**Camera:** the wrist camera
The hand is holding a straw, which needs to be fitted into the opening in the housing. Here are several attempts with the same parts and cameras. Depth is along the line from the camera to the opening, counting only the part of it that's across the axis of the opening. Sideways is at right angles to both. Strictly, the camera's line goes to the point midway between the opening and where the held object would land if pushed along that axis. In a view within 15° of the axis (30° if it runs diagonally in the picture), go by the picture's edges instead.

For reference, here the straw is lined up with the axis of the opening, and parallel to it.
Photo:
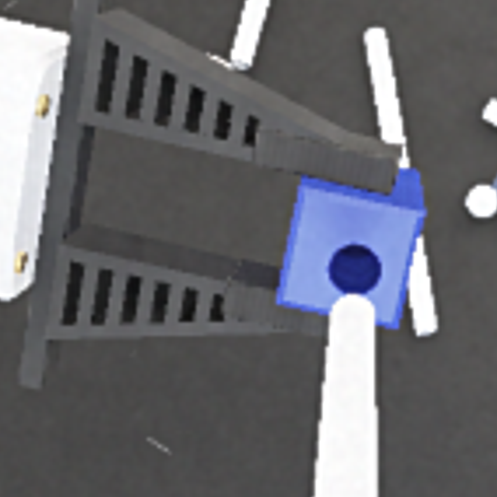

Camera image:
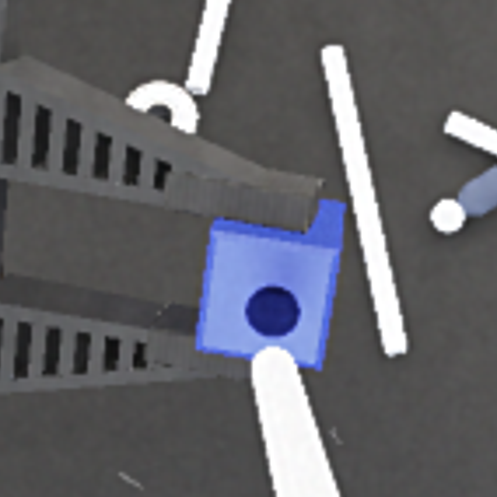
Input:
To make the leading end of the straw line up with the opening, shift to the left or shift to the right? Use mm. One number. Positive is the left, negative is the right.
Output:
+2.4

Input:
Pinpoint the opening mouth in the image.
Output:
(272, 312)

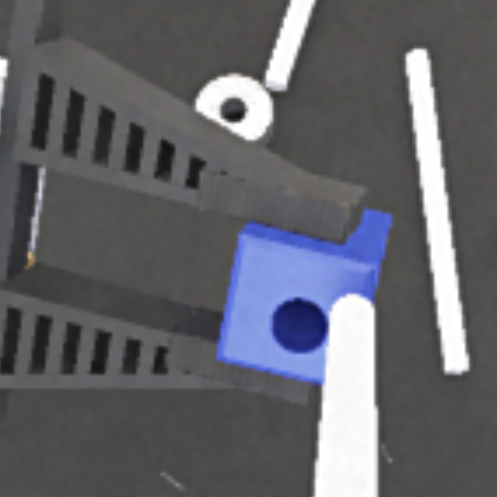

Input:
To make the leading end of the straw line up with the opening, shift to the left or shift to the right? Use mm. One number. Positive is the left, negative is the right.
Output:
+8.7

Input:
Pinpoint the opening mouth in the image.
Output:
(299, 326)

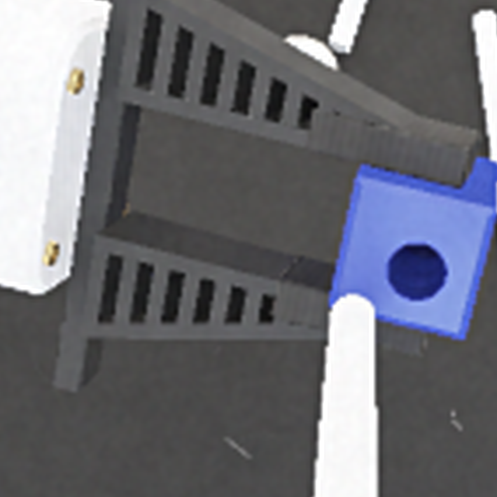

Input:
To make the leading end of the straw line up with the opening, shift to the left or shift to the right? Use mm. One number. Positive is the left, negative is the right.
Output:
-8.9

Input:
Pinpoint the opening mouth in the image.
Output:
(416, 272)

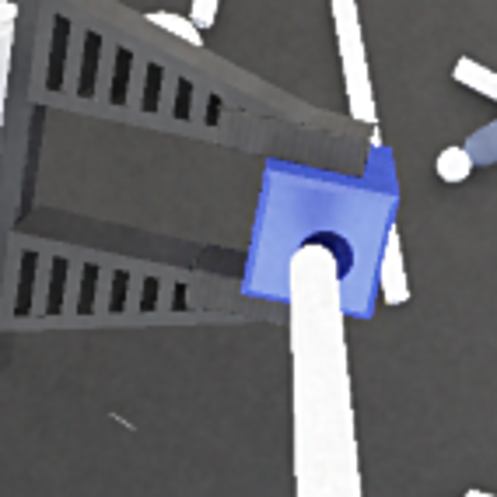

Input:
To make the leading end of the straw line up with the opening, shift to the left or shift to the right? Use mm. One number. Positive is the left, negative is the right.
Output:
-2.3

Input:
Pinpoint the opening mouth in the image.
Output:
(325, 258)

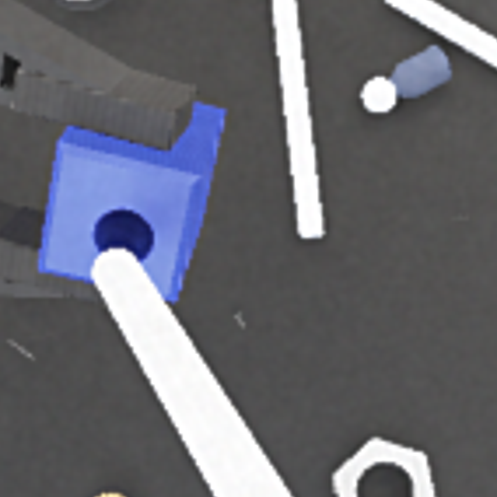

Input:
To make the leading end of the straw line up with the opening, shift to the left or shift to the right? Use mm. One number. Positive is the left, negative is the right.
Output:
+1.2

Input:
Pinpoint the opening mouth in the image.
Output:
(123, 237)
